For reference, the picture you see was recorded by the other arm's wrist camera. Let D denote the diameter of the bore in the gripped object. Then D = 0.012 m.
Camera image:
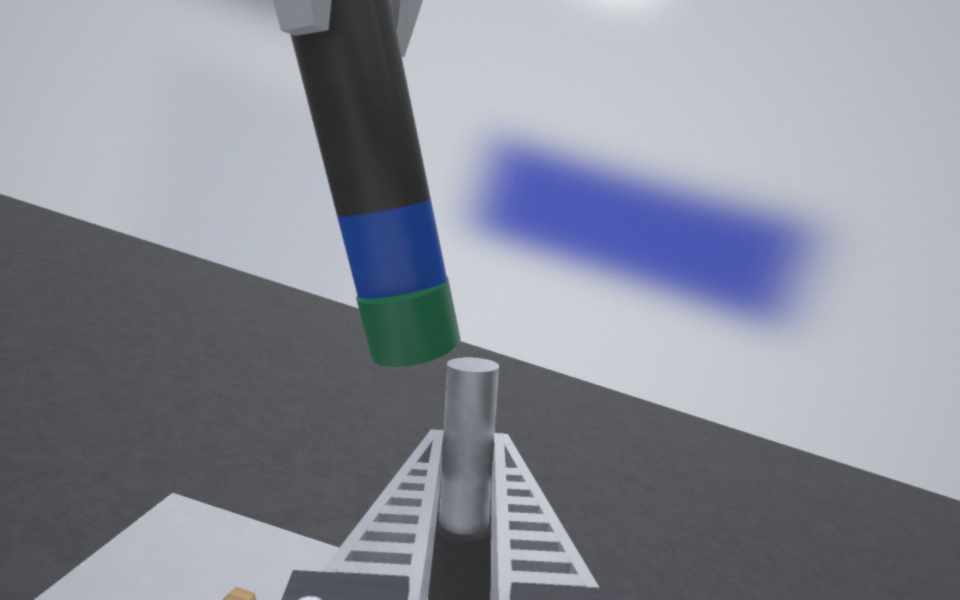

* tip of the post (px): (473, 364)
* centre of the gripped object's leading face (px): (416, 347)
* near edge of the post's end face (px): (474, 371)
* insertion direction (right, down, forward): [-0.06, 0.99, 0.16]
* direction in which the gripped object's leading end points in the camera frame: [0.18, 0.94, 0.30]
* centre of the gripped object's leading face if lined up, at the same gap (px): (474, 346)
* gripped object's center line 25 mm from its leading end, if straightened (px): (421, 231)
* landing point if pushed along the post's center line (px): (415, 366)

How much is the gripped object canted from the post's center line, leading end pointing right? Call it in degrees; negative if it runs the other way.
+14

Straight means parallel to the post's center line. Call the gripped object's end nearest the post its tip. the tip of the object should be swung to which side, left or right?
left

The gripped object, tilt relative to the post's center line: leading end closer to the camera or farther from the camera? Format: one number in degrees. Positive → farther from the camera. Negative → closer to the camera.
+8

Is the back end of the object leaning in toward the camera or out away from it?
toward

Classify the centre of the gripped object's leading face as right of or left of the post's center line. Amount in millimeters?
12.6 mm left

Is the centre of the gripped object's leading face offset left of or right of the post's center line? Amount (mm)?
12.6 mm left

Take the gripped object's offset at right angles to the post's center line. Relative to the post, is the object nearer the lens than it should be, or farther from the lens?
Nearer

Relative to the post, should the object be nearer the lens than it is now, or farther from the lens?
Farther
